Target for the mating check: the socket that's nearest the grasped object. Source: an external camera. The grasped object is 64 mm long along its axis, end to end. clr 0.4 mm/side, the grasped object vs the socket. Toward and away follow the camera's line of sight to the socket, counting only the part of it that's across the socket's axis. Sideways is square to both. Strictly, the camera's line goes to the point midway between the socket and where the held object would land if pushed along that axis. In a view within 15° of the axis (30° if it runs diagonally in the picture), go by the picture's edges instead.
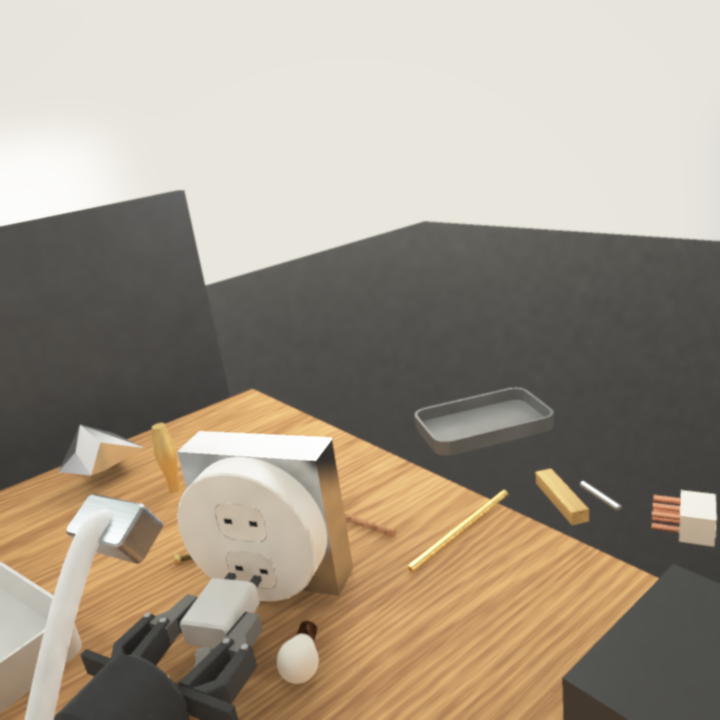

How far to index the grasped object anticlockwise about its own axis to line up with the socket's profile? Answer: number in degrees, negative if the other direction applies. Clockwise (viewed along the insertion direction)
0

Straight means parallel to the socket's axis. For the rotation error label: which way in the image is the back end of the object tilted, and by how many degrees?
Right, 2°

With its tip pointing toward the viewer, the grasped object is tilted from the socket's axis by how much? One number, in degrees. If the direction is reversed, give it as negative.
-1

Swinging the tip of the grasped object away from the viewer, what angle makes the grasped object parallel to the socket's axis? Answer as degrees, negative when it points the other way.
-1
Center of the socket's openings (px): (251, 569)
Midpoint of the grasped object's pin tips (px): (245, 575)
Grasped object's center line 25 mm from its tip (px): (230, 598)
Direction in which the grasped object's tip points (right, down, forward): [0.29, -0.38, 0.88]
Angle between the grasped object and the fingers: 10°
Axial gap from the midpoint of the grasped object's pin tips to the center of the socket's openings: 8 mm
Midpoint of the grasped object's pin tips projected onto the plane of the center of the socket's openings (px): (249, 569)
